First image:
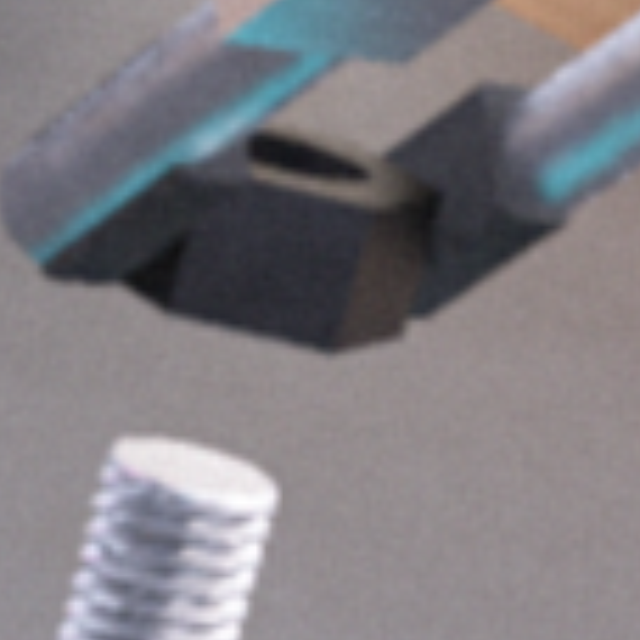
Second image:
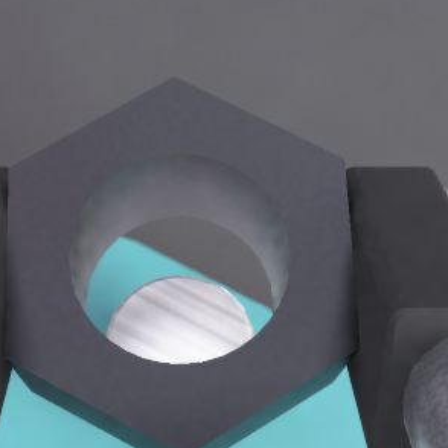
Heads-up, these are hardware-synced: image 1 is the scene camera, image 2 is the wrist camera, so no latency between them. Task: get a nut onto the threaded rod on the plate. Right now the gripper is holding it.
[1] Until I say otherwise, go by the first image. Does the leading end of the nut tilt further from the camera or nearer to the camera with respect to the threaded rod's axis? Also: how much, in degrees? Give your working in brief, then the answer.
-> If it were straight, the nut would be seen about 77° from end-on
It's seen about 77° from end-on
Its top leans 77 - 77 = 0°
Final answer: 0°
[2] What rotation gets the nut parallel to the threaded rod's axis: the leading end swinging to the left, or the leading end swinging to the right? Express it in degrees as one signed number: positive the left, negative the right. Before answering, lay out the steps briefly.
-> Leading end at [241, 300]
10 mm back along its center line: [264, 213]
If it were straight, that would be at [264, 213]
The difference has a component of 0.3 px to the right
At about 9.15 px/mm, that's 0.3 / 9.15 = 0.0 mm
Its top leans asin(0.0 / 10) = 0° that way
Final answer: 0
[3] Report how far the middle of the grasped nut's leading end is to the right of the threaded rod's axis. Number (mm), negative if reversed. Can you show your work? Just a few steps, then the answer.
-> Leading end at [241, 300], threaded rod at [193, 468]
Gap along the axis ≈ 19.8 mm
Pushed straight on, it lands at [195, 468]
Its miss has a component of 1.1 px to the right
Scale that way ≈ 9.01 px/mm
Offset = 1.1 / 9.01 = 0.1 mm
Final answer: 0.1
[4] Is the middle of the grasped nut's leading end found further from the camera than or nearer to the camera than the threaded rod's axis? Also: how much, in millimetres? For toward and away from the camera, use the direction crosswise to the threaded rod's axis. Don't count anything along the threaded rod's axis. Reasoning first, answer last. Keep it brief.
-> The first image: leading end at [241, 300], threaded rod at [193, 468]
The second image: leading end at [179, 304], threaded rod at [179, 345]
Let g be the gap along the axis, d the offset away from the first image's camera, and s the offset to the right in the first image
s ≈ 0.1 mm
In the first image it looks 19.2 mm out along the axis: 0.97 g + 0.26 d = 19.2
In the second image it looks 4.5 mm out along the axis: 0.22 g + 0.78 d - 0.58 s = 4.5
Solving: g = 19.7 mm, d = 0.3 mm
Final answer: 0.3 mm further
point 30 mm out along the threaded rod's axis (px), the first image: [263, 212]
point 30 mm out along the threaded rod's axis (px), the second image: [177, 277]
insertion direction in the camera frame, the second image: [0.00, 0.29, 0.96]
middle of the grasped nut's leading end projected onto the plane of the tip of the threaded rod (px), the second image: [180, 345]
